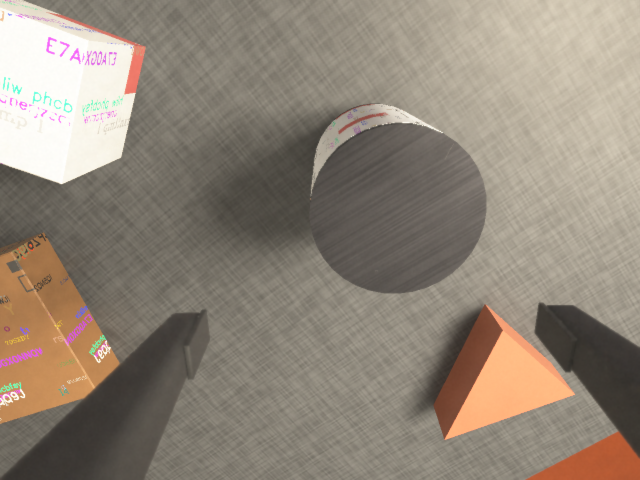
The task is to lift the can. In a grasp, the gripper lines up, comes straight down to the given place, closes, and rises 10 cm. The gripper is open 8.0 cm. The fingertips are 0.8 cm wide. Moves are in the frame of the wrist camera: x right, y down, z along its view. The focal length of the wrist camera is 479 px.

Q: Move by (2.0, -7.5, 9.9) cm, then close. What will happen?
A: It slips out as the fingers close.

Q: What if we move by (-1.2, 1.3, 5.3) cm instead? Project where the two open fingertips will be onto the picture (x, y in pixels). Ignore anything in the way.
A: (210, 334) and (436, 329)

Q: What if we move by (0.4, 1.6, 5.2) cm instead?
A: (253, 345) and (480, 340)
